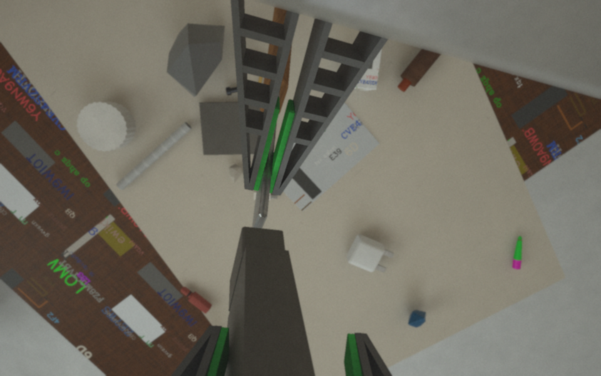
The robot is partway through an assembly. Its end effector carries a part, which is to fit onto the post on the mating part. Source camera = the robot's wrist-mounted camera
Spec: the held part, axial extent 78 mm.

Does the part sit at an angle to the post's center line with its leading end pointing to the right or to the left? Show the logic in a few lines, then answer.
Leading end at (255, 257)
30 mm back along its center line: (257, 346)
If it were straight, that would be at (243, 359)
The difference has a component of 12.4 px to the right
At about 3.76 px/mm, that's 12.4 / 3.76 = 3.3 mm
Its rear end leans asin(3.3 / 30) = 6° that way, so its leading end points to the left
=> Left
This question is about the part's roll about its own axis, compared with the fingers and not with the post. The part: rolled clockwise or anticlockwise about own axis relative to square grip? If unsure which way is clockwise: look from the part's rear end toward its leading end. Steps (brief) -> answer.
Across its leading end, its midline runs from (235, 255) to (274, 258)
Square in the fingers, that would run from (235, 258) to (274, 255)
So it's rolled about 12° clockwise
=> Clockwise
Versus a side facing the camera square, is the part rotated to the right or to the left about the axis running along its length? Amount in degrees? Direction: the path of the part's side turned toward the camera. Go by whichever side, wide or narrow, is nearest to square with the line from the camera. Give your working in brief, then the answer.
Across its leading end, its midline runs from (235, 255) to (274, 258)
Square to the camera, that would run from (235, 258) to (274, 256)
So it's rolled about 12° to the right
=> Right, 12°
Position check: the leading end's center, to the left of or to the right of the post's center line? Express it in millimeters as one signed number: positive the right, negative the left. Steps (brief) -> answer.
Leading end at (255, 257), post at (258, 227)
Gap along the axis ≈ 10.8 mm
Pushed straight on, it lands at (258, 227)
Its miss has a component of 0.0 px to the left
Scale that way ≈ 2.96 px/mm
Offset = 0.0 / 2.96 = 0.0 mm
=> 0.0
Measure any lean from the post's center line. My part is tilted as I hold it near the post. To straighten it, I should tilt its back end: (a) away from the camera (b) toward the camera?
a
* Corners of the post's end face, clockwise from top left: (260, 216), (265, 217), (256, 236), (252, 236)
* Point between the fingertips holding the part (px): (287, 344)
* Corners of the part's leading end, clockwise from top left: (242, 225), (283, 229), (266, 284), (229, 281)
